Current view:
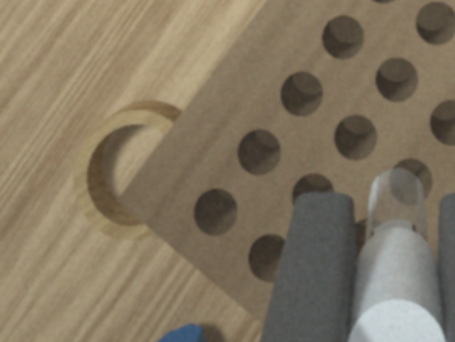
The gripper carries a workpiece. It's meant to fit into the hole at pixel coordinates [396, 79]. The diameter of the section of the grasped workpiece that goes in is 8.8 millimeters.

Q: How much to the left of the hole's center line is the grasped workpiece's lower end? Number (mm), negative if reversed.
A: 0.0

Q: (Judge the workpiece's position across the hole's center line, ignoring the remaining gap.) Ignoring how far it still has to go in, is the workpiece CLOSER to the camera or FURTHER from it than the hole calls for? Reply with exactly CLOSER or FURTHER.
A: FURTHER

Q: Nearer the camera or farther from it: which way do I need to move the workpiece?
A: Nearer the camera.

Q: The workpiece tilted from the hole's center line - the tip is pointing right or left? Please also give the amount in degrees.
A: 0 degrees

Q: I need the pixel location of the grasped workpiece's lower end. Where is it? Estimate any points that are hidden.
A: (396, 194)

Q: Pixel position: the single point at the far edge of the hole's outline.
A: (396, 102)

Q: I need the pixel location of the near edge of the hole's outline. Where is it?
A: (396, 57)

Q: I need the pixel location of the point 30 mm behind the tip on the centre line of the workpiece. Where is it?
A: (396, 315)

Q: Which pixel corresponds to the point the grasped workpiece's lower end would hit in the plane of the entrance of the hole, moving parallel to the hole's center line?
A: (396, 121)
